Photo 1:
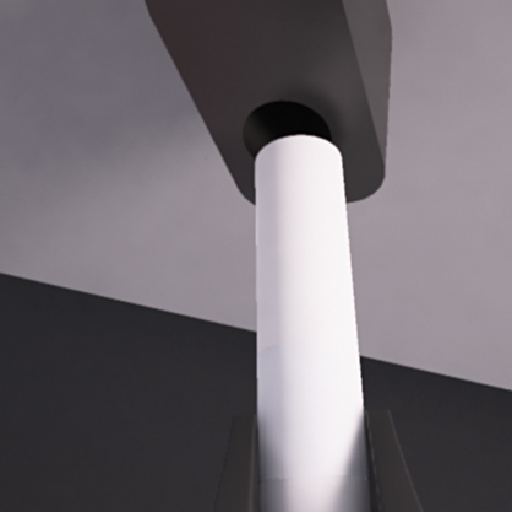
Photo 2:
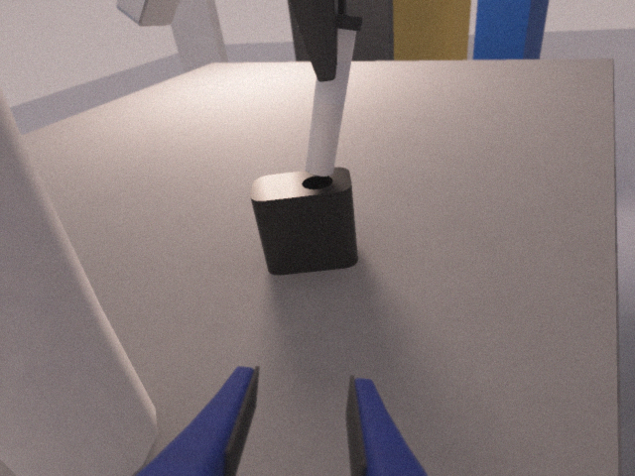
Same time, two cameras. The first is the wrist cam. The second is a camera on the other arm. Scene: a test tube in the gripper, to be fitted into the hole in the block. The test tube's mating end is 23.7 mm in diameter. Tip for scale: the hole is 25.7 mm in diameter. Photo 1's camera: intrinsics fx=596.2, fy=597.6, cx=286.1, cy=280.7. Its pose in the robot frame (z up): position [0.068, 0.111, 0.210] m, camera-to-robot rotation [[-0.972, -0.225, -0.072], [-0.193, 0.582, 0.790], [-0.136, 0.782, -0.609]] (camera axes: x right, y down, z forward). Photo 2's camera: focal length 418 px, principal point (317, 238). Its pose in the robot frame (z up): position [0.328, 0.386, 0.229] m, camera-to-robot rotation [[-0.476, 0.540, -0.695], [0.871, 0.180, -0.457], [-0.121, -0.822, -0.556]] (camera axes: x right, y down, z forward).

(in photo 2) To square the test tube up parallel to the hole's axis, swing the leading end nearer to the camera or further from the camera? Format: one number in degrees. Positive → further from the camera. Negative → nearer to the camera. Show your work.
If it were straight, the test tube would be seen about 65° from end-on
It's seen about 70° from end-on
Its tail end leans 70 - 65 = 5° further from the camera, so its leading end points nearer to the camera
Answer: 5
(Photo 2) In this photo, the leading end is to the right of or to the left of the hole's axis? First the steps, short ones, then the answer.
Leading end at (318, 171), hole at (317, 182)
Gap along the axis ≈ 7.5 mm
Pushed straight in, it lands at (320, 179)
Its miss has a component of 3.0 px to the right
Scale that way ≈ 1.21 px/mm
Offset = 3.0 / 1.21 = 2.5 mm
Answer: Right
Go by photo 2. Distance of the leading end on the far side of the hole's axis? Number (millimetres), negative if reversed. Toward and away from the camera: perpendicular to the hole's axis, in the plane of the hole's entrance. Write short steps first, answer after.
Photo 2: leading end at (318, 171), hole at (317, 182)
Photo 1: leading end at (298, 160), hole at (286, 139)
Let g be the gap along the axis, d the offset away from photo 2's camera, and s the offset to the right in photo 2
s ≈ 2.5 mm
In photo 2 it looks 8.3 mm out along the axis: 0.9 g + 0.44 d = 8.3
In photo 1 it looks 4.3 mm across the axis (right is positive): 0.86 d + 0.5 s = 4.3
Solving: g = 7.5 mm, d = 3.5 mm
Answer: 3.5
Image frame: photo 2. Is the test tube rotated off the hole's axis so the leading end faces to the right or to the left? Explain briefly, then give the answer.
Leading end at (318, 171)
50 mm back along its center line: (327, 109)
If it were straight, that would be at (311, 111)
The difference has a component of 17.1 px to the right
At about 1.33 px/mm, that's 17.1 / 1.33 = 12.9 mm
Its tail end leans asin(12.9 / 50) = 15° that way, so its leading end points to the left
Answer: Left
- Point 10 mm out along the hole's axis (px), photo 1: (282, 162)
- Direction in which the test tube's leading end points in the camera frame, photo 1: [-0.03, -0.90, 0.43]
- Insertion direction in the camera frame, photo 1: [0.14, -0.78, 0.61]
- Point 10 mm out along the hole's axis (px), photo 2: (315, 171)
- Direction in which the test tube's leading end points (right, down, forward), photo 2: [-0.13, 0.87, 0.48]
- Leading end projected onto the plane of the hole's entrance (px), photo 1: (301, 143)
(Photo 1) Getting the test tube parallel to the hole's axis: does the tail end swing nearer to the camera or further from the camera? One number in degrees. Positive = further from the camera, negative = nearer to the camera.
-11
